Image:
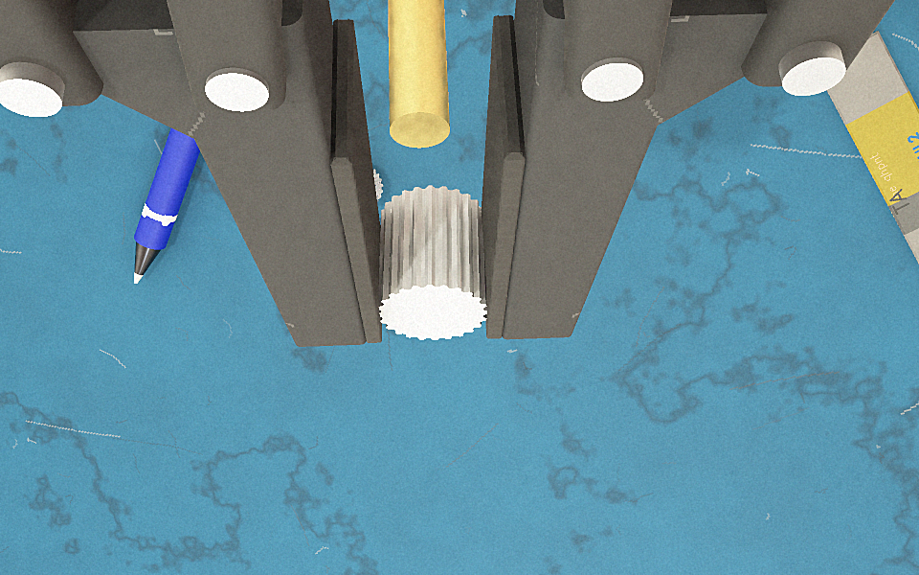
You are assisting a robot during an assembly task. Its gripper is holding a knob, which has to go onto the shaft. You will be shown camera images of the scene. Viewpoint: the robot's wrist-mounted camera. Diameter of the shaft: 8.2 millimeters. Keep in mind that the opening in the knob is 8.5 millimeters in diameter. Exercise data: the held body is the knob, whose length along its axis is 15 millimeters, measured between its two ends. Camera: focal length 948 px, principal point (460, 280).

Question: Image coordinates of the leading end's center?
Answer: (432, 217)
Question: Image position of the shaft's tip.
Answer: (419, 130)
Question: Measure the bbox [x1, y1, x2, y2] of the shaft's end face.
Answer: [389, 112, 449, 147]
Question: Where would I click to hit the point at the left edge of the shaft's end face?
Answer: (389, 131)
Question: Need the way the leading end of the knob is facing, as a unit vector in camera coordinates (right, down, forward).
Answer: [-0.01, -0.85, 0.53]
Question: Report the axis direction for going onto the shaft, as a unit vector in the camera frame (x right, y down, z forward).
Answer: [-0.04, -0.89, 0.45]
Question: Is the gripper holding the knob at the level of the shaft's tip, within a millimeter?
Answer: no
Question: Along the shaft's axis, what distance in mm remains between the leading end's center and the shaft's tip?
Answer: 11.1 mm
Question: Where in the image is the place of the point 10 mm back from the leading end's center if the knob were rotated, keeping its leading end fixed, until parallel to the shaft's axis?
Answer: (435, 284)
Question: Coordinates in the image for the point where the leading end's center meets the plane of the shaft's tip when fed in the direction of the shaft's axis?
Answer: (430, 149)
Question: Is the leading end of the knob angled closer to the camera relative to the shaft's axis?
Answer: no
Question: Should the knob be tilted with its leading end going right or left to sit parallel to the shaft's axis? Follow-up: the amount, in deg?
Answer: left, 2°
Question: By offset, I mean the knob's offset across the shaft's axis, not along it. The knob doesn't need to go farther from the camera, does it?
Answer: No, it doesn't.
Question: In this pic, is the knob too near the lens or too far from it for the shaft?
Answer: Too far
